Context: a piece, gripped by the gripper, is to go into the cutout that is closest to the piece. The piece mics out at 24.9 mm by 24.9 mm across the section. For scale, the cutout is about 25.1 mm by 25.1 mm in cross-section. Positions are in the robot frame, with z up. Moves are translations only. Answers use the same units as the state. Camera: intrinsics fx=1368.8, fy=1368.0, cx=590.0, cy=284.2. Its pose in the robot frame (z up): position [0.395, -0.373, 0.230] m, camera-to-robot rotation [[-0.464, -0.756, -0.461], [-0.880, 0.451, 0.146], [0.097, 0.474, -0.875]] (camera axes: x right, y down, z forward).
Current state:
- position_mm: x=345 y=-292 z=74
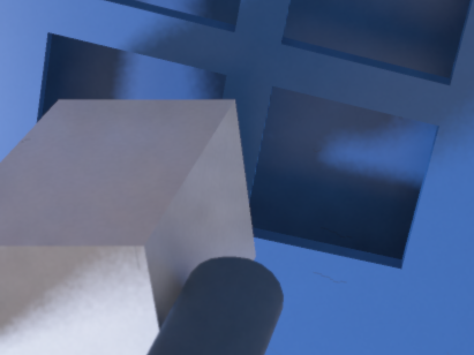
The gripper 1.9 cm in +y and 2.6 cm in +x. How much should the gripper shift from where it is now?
x=26 y=19 z=0
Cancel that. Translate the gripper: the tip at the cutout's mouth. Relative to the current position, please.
x=7 y=2 z=-7
